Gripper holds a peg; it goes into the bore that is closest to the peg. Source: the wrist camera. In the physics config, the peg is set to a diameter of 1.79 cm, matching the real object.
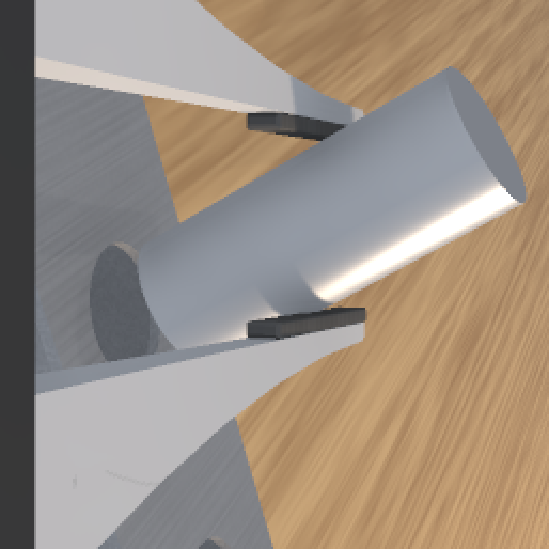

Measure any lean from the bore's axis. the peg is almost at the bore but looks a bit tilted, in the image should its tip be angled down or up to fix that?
its tip should be angled up.
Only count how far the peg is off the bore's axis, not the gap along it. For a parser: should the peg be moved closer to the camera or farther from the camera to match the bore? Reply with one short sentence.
It should be moved farther from the camera.
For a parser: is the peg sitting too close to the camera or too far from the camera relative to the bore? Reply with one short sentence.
It is too close to the camera.
